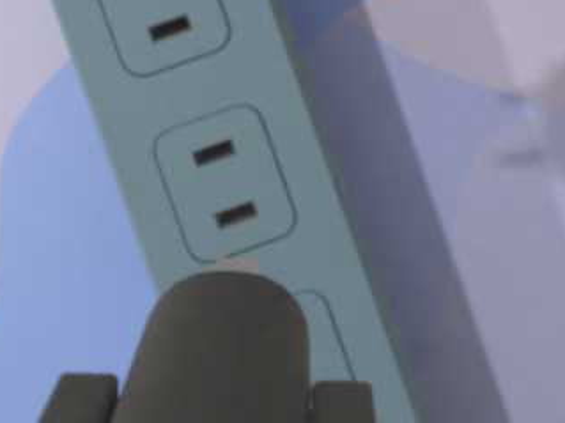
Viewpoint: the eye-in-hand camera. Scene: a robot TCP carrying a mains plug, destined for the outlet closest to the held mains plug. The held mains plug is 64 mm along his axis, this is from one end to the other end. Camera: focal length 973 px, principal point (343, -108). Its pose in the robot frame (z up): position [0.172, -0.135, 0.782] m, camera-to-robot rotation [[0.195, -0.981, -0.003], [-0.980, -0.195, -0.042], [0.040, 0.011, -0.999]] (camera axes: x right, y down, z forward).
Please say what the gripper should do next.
Twist the mains plug 22 degrees counterclockwise, as seen from its back end. Move the mains plug 6 mm left and 2 mm to the near side. Then slide it straight in.
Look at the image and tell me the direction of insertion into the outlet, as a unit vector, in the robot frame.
[0.00, 0.00, -1.00]
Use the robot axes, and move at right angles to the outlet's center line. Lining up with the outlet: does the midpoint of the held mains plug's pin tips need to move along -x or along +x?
+x
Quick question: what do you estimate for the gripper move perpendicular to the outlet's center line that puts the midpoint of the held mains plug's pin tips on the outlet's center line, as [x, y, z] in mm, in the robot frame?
[2.1, 5.9, 0.0]
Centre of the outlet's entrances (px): (225, 184)
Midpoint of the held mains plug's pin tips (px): (236, 305)
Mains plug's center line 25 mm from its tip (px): (221, 397)
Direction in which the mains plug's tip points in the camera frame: [-0.04, -0.01, 1.00]
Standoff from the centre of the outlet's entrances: 47 mm
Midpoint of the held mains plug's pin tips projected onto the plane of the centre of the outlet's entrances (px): (253, 200)
